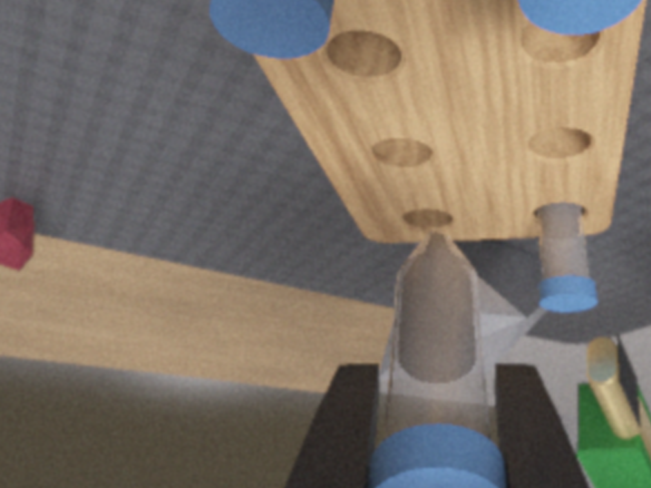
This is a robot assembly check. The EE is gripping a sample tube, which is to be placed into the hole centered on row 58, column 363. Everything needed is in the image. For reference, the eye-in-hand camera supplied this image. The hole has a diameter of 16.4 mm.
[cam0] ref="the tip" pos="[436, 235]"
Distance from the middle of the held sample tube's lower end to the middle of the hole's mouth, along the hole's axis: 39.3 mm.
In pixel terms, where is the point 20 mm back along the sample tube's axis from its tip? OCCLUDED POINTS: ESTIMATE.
[436, 317]
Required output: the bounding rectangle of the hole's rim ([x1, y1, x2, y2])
[326, 33, 401, 80]
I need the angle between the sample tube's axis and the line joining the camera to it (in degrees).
39
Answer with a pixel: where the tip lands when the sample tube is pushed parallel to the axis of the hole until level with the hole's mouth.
[440, 69]
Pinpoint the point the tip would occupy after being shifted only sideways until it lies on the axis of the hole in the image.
[344, 225]
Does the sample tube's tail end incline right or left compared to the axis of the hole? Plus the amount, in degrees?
1 degree left
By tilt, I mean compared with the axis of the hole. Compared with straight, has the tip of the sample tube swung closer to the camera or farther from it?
farther
